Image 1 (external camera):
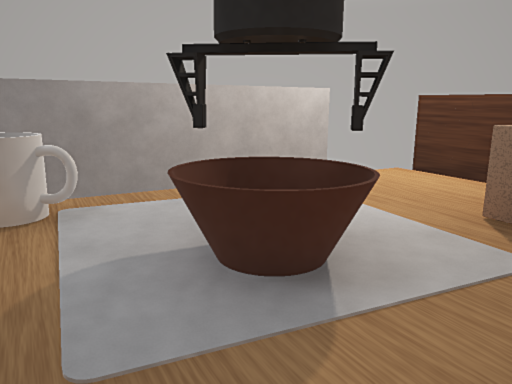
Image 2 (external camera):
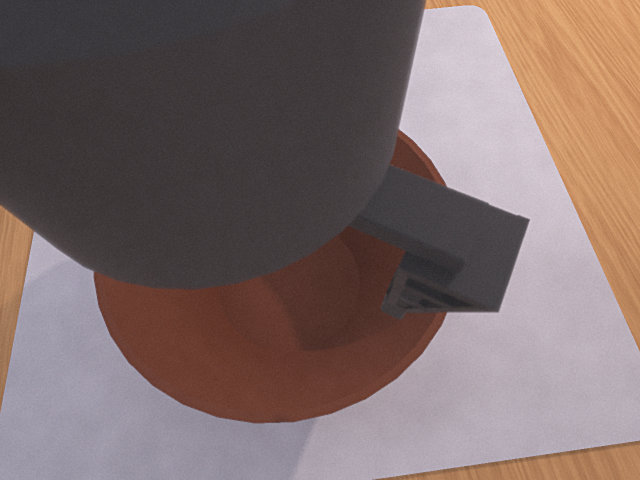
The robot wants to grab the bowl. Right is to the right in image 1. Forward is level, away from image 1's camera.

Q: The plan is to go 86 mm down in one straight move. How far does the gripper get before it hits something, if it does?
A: About 45 mm
